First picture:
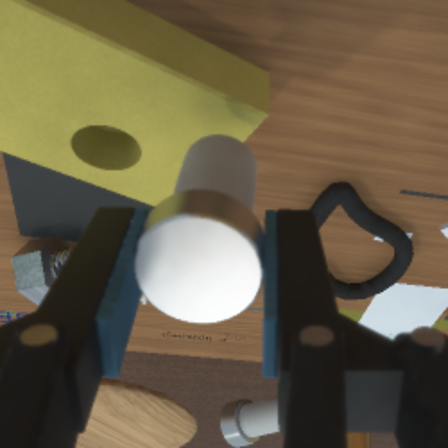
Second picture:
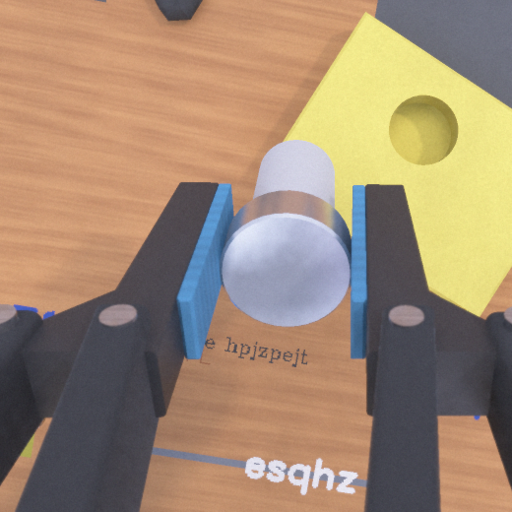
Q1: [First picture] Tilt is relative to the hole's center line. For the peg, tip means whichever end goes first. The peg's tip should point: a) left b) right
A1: a

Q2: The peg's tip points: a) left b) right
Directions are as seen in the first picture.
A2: b

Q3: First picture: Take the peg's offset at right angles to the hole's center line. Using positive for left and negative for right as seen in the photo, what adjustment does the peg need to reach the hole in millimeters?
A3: +26 mm

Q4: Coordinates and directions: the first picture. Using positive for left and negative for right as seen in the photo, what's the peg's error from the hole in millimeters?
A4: -26 mm

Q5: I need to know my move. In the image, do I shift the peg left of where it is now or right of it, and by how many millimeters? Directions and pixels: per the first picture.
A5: Left of it, 26 mm

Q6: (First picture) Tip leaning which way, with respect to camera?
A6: Away from the camera.

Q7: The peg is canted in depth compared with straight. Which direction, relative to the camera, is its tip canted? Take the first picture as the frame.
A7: Away from the camera

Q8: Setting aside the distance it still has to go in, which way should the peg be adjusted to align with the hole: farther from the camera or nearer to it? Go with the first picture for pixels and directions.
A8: Farther
